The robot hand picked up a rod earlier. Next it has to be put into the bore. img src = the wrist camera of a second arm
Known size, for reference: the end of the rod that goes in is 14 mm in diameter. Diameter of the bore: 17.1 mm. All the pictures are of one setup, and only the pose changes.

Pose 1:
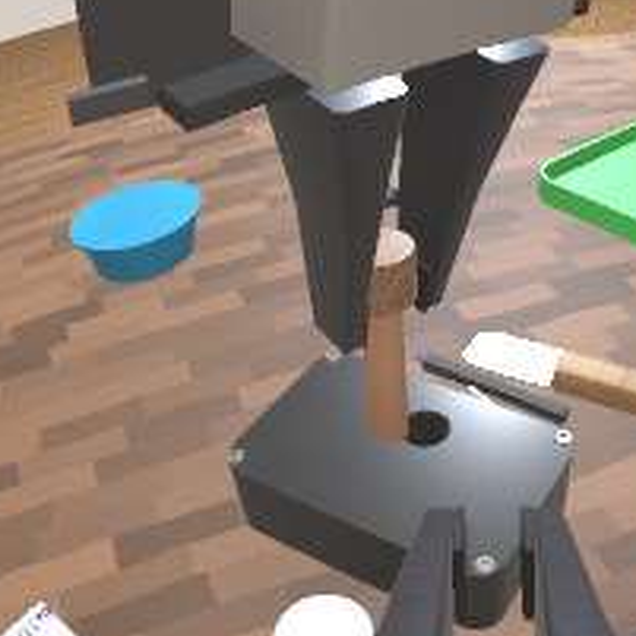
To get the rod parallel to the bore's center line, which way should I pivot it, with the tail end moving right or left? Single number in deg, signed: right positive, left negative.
0

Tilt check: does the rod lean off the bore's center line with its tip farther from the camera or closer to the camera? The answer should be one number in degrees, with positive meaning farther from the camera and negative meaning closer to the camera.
0

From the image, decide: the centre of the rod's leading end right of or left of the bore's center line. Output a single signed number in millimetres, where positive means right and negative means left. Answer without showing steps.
-12.9
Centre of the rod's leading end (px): x=390, y=429

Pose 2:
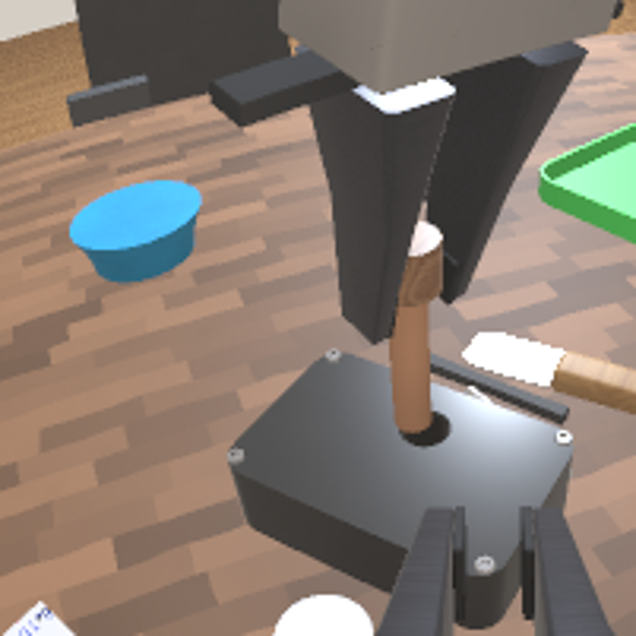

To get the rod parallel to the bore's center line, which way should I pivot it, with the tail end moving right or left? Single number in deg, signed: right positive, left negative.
0

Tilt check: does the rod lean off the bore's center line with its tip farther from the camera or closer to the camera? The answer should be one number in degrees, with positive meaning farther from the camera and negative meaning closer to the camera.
0

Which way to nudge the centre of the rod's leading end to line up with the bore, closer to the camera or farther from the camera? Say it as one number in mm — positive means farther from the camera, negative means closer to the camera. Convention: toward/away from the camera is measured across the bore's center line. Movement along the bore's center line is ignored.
-4.8

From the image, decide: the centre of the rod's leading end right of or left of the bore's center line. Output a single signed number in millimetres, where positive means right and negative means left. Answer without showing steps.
-4.3
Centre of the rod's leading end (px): x=413, y=419

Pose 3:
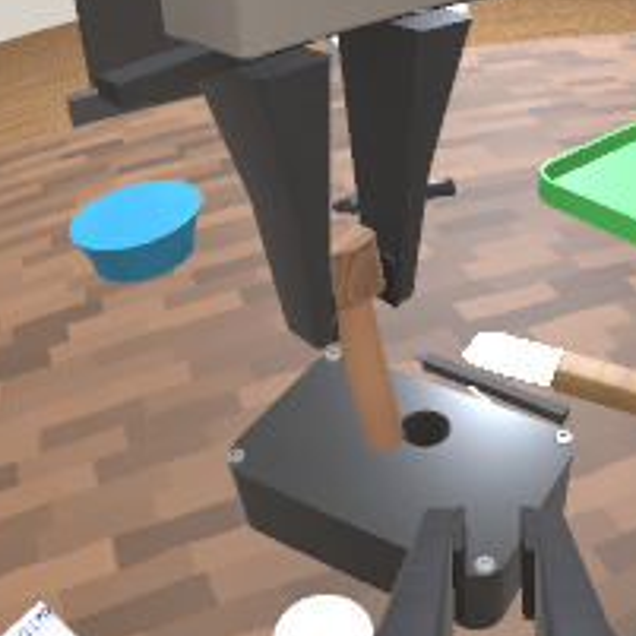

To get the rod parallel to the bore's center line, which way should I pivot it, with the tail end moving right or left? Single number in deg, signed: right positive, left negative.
8

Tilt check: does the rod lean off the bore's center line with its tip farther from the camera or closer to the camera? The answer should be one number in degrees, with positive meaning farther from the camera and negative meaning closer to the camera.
-9

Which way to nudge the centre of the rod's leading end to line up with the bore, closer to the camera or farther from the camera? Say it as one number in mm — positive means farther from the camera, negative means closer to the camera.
5.8

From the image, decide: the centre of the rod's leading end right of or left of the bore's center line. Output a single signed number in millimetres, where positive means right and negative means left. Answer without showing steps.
-14.9
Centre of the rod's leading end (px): x=385, y=438

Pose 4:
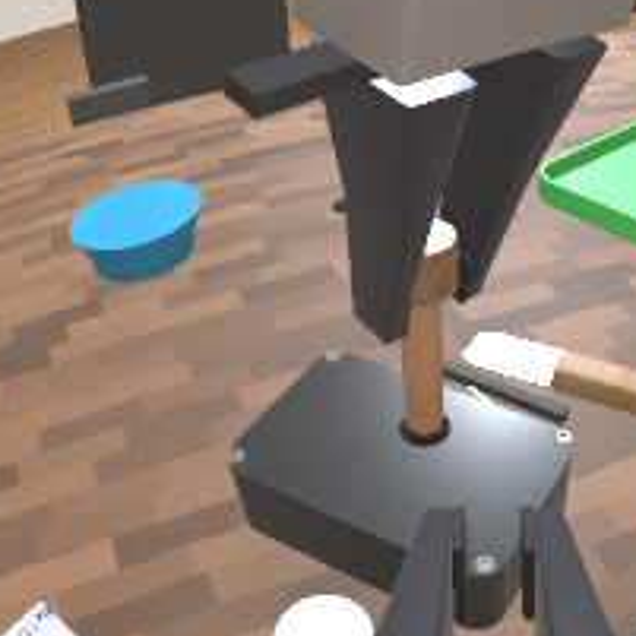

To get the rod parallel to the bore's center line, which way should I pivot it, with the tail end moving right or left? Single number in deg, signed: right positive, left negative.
0

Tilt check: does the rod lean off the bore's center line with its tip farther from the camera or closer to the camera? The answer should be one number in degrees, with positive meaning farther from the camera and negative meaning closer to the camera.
0

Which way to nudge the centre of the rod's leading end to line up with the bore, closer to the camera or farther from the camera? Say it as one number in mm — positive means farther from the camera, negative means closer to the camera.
0.0

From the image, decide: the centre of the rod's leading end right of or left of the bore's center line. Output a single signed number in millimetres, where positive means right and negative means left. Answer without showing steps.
0.0
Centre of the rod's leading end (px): x=424, y=421

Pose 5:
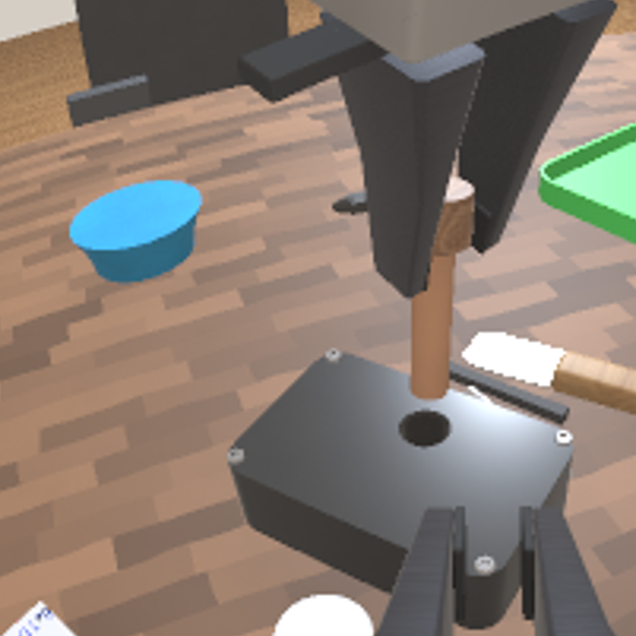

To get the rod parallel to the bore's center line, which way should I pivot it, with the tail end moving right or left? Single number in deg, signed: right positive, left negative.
-3

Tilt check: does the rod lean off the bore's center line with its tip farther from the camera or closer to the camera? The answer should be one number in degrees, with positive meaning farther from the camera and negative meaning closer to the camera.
-6

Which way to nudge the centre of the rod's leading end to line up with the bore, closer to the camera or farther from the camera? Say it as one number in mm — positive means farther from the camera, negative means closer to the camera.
-7.6

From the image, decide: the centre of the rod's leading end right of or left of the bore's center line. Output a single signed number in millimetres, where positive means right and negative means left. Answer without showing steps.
2.2
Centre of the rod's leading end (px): x=429, y=389

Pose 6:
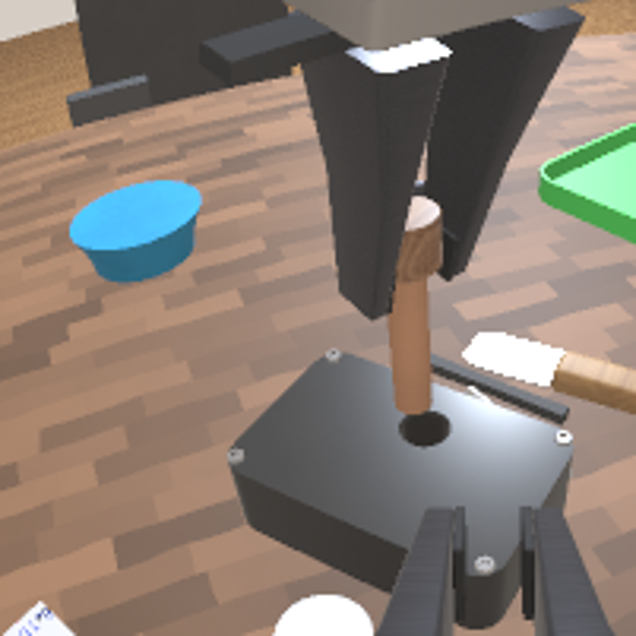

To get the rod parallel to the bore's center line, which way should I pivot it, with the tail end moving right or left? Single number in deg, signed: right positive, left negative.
1

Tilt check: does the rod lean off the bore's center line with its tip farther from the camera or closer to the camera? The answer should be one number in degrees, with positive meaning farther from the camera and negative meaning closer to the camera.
0

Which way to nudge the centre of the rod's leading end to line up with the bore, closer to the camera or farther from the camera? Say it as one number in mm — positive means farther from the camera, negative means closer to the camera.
-5.0

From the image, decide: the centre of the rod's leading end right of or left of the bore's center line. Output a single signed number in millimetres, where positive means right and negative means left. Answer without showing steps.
-3.7
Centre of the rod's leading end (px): x=413, y=401

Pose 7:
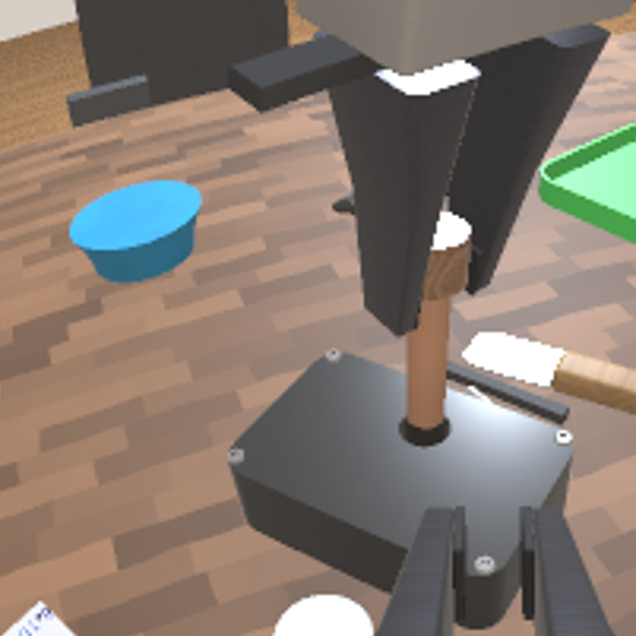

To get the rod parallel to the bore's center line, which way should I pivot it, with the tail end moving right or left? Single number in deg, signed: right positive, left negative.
-3

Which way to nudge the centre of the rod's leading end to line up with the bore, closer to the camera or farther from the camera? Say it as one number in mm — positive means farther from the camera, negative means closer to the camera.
-1.8

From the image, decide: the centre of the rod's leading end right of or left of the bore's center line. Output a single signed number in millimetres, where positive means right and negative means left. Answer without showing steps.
0.4
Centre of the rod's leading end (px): x=425, y=415

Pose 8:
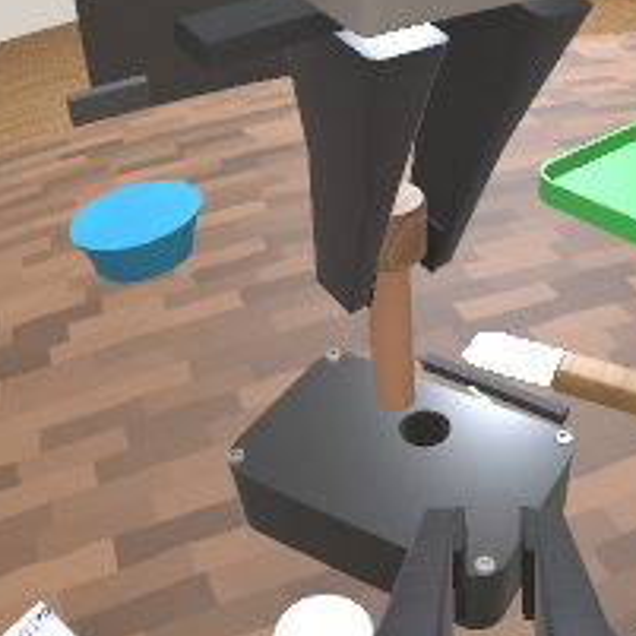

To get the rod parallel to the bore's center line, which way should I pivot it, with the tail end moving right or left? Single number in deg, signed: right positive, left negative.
0

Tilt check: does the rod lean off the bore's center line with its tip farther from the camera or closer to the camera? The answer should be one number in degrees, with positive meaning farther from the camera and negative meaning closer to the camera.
0

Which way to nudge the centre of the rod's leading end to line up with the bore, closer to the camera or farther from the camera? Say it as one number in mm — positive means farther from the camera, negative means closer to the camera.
3.4

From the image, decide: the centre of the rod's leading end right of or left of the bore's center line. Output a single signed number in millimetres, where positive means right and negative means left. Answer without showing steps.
-9.9
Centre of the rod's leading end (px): x=395, y=397
